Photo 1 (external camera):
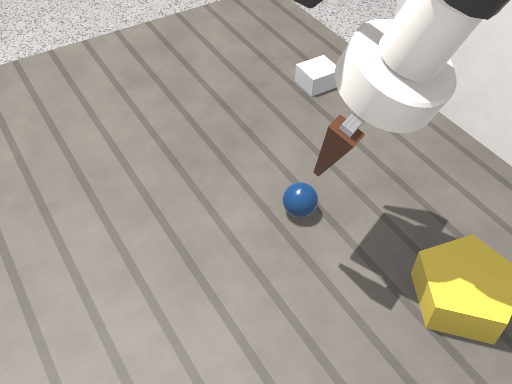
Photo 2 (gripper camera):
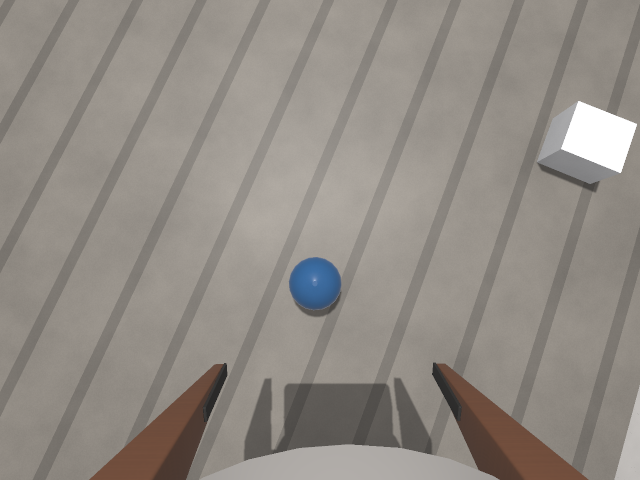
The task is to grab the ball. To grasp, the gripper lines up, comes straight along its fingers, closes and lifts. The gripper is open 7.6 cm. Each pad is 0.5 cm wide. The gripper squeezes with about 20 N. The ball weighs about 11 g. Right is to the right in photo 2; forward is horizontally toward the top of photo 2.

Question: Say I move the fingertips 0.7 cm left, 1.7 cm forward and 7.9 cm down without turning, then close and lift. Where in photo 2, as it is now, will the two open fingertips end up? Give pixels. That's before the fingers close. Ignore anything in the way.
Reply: [252, 305] and [375, 304]

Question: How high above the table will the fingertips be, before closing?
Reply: 1.7 cm

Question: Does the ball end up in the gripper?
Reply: No
